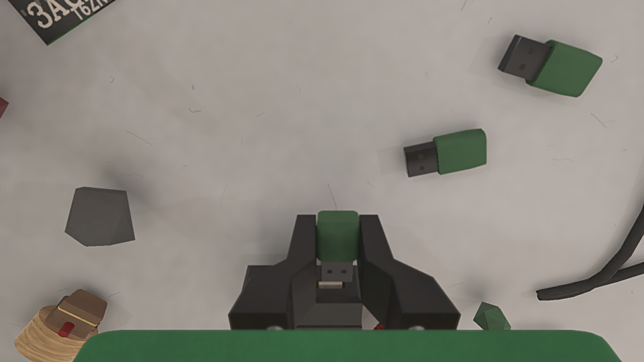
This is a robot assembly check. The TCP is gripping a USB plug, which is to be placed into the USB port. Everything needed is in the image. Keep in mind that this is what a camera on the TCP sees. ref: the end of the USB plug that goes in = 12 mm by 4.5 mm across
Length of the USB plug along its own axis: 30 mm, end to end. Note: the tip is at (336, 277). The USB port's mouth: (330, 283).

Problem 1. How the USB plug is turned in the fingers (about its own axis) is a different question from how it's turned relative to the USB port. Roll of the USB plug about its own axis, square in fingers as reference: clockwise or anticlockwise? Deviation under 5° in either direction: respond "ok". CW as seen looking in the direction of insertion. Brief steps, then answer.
Across its tip, its midline runs from (321, 277) to (351, 277)
Square in the fingers, that would run from (321, 277) to (351, 277)
So it's rolled about 0°
Answer: ok

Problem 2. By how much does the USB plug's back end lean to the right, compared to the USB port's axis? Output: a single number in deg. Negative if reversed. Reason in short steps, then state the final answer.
Tip at (336, 277)
30 mm back along its center line: (338, 216)
If it were straight, that would be at (338, 216)
The difference has a component of 0.0 px to the right
At about 2.86 px/mm, that's 0.0 / 2.86 = 0.0 mm
Its back end leans asin(0.0 / 30) = 0° that way
Answer: 0

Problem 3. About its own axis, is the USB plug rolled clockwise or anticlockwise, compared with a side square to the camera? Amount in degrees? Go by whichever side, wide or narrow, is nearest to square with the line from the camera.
Anticlockwise, 3°

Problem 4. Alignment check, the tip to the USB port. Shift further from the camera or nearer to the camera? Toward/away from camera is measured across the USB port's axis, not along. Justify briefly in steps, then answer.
Tip at (336, 277), USB port at (330, 283)
Gap along the axis ≈ 7.0 mm
Pushed straight in, it lands at (335, 290)
Its miss has a component of 6.5 px nearer to the camera
Scale that way ≈ 1.89 px/mm
Offset = 6.5 / 1.89 = 3.4 mm
Answer: Further
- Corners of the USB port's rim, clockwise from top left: (315, 278), (345, 278), (346, 288), (315, 288)
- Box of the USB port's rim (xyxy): [315, 278, 346, 288]
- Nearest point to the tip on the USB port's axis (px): (330, 271)
